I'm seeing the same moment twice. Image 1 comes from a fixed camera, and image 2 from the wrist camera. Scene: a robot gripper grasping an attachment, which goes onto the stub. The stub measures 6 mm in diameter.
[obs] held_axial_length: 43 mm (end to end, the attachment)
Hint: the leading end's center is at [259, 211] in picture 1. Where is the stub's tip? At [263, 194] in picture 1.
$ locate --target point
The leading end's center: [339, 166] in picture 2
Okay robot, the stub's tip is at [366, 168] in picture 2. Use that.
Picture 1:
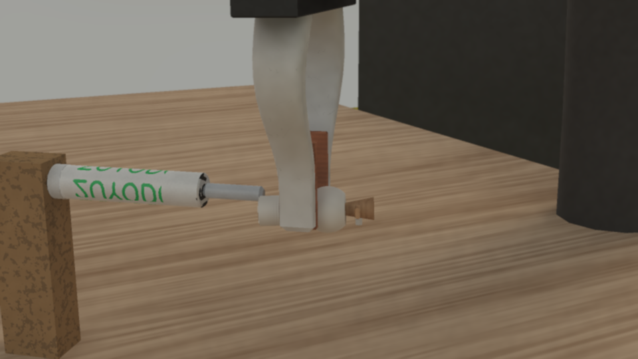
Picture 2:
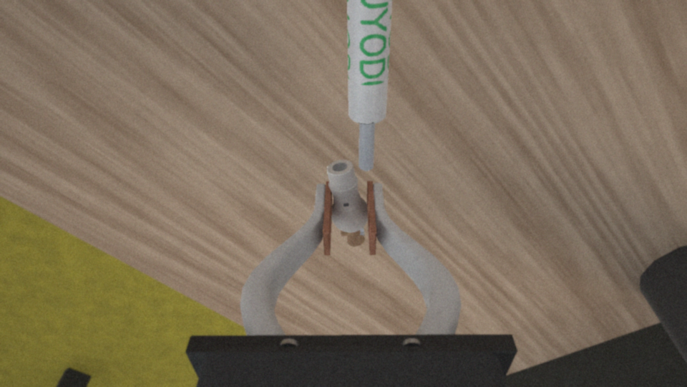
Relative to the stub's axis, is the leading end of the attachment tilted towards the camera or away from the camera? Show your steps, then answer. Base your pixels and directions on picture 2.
Leading end at [339, 166]
30 mm back along its center line: [351, 219]
If it were straight, that would be at [341, 218]
The difference has a component of 1.9 px towards the camera
At about 1.49 px/mm, that's 1.9 / 1.49 = 1.3 mm
Its tail end leans asin(1.3 / 30) = 2° that way, so its leading end points away from the camera
Answer: away

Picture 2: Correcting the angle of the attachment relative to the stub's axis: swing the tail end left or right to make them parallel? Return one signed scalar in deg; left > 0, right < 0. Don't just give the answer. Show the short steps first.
Leading end at [339, 166]
30 mm back along its center line: [351, 219]
If it were straight, that would be at [341, 218]
The difference has a component of 10.1 px right
At about 2.14 px/mm, that's 10.1 / 2.14 = 4.7 mm
Its tail end leans asin(4.7 / 30) = 9° that way, so its leading end points left
Answer: 9

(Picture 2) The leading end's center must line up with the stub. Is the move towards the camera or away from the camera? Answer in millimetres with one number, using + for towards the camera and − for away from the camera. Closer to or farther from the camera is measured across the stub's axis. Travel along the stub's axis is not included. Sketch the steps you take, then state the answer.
Picture 2: leading end at [339, 166], stub at [366, 168]
Picture 1: leading end at [259, 211], stub at [263, 194]
Let g be the gap along the axis, d the offset away from picture 2's camera, and s the offset to the right in picture 2
s ≈ -11.0 mm
In picture 2 it looks -0.5 mm out along the axis: 0.8 g - 0.6 d - 0.02 s = -0.5
In picture 1 it looks 6.5 mm across the axis (down is positive): 0.96 d - 0.29 s = 6.5
Solving: g = 1.7 mm, d = 3.4 mm
Answer: 3.4
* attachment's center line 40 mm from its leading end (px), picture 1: [365, 208]
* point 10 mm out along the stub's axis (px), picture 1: [288, 195]
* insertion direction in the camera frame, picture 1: [-0.97, -0.06, 0.22]
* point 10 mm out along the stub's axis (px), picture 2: [365, 187]
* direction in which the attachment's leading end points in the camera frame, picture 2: [-0.18, -0.78, -0.60]
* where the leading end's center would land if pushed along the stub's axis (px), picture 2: [339, 163]
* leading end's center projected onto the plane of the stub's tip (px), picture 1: [255, 210]

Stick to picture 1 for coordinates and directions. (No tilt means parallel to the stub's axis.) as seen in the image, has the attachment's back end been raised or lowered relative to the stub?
it's been raised.

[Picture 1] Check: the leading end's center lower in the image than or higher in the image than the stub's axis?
lower
